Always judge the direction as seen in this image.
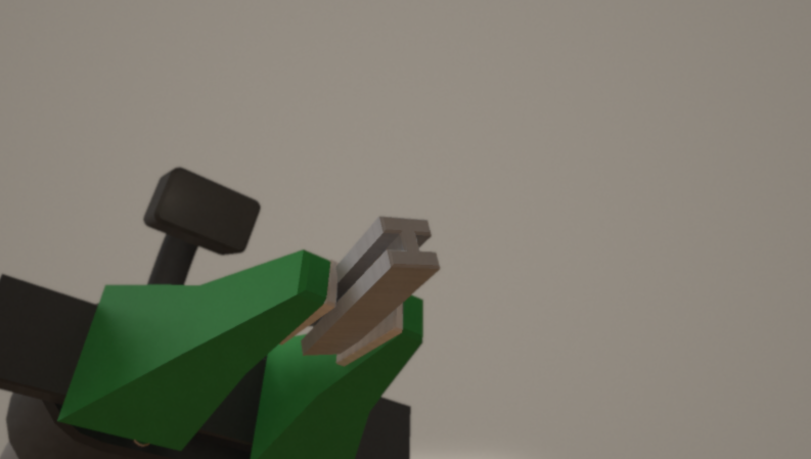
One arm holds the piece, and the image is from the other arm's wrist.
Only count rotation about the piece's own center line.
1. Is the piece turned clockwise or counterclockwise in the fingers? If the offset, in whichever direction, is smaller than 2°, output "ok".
Counterclockwise
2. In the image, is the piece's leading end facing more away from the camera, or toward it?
Toward
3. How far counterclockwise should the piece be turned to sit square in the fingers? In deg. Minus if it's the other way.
-16
